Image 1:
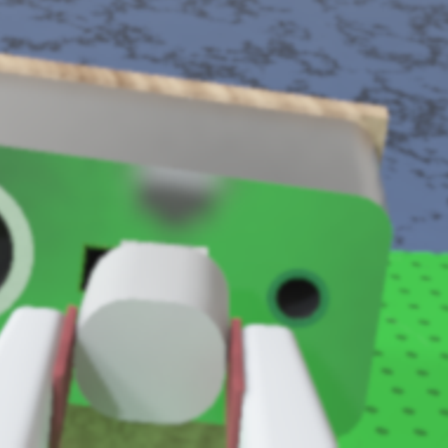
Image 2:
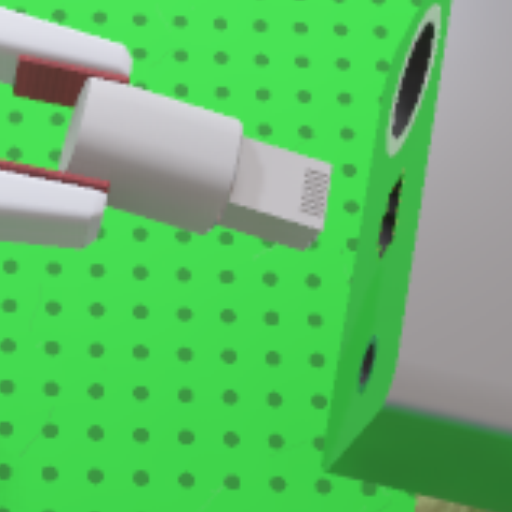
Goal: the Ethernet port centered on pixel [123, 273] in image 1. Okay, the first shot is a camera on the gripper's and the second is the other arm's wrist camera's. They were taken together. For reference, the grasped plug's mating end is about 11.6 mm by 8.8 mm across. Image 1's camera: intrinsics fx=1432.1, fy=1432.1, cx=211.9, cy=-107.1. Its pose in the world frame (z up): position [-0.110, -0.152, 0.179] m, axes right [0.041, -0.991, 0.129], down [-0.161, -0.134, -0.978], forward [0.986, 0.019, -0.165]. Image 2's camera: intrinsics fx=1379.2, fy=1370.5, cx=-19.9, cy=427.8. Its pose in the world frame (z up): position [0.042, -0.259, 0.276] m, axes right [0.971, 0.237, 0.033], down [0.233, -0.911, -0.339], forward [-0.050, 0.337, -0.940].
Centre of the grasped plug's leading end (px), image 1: [163, 268]
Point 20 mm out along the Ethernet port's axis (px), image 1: [107, 338]
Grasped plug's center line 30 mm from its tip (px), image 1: [153, 337]
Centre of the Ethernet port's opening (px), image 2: [391, 216]
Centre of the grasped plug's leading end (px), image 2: [318, 208]
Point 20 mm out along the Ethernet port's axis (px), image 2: [263, 187]
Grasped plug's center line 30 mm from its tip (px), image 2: [127, 148]
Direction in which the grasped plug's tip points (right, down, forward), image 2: [0.96, 0.27, 0.11]
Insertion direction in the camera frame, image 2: [0.97, 0.23, -0.05]
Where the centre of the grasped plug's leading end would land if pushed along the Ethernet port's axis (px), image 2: [400, 227]
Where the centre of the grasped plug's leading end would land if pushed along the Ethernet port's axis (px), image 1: [169, 232]

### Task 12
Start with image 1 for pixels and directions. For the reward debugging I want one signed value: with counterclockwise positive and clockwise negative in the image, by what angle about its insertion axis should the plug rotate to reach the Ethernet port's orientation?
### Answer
-3°

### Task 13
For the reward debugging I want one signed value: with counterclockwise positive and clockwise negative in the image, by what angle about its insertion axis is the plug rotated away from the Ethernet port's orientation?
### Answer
3°

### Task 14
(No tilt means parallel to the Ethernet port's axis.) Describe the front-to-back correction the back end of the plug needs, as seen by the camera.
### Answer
Leaning away from the camera

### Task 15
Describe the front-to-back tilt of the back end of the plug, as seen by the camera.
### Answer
Leaning toward the camera

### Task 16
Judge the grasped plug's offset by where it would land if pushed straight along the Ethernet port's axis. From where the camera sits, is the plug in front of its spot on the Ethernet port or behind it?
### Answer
in front
